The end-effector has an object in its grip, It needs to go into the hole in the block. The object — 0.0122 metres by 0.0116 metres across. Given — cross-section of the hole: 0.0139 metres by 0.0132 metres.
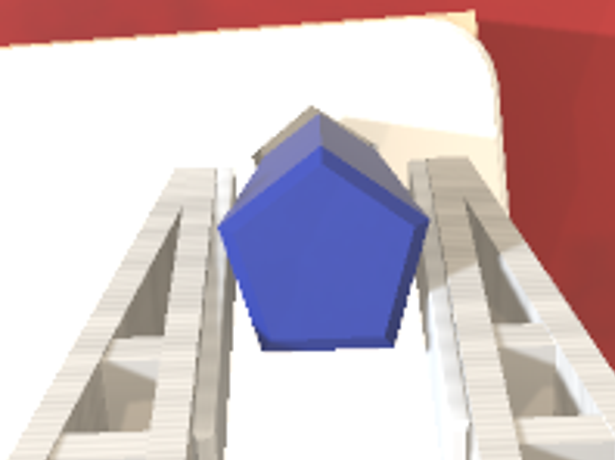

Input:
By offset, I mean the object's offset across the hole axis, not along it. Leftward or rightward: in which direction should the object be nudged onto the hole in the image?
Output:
Leftward
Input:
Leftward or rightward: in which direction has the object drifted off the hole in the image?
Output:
Rightward
